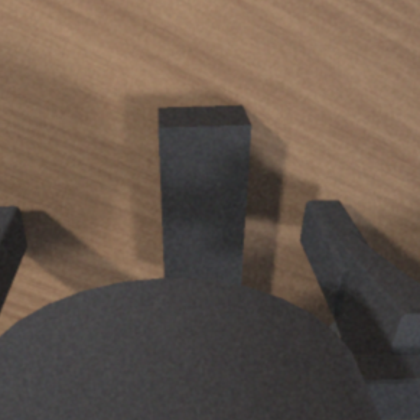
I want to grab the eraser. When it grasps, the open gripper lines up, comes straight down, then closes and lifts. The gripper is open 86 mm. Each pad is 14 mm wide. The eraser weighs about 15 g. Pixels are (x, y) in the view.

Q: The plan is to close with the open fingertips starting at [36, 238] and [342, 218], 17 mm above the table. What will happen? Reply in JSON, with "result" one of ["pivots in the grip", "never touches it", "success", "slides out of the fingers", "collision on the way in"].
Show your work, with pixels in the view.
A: Way in: clear.
Between the pads: nothing. They close 3 mm short of it.
Answer: {"result": "never touches it"}
